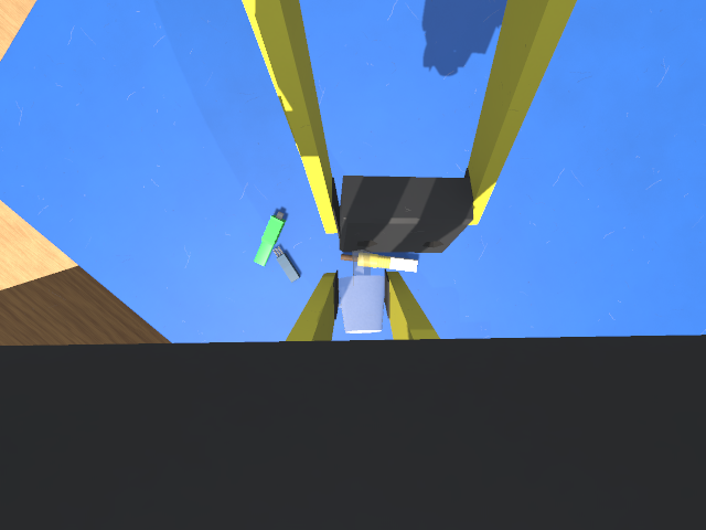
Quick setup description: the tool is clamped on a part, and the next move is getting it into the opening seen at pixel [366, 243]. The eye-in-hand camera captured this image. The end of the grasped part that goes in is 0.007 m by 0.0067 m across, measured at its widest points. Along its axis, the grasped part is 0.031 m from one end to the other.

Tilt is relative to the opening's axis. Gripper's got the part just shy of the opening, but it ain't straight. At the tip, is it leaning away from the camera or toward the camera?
Away
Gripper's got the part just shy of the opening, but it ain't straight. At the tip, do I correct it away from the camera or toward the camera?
Toward
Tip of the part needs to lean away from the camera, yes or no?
No
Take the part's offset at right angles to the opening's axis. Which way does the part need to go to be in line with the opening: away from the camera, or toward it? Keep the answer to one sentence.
It needs to go toward the camera.
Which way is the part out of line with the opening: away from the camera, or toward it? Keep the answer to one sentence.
It is out of line away from the camera.
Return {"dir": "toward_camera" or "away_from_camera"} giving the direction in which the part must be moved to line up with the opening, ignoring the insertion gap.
{"dir": "toward_camera"}
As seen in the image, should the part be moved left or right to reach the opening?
Right
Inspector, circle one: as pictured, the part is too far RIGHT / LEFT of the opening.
Left
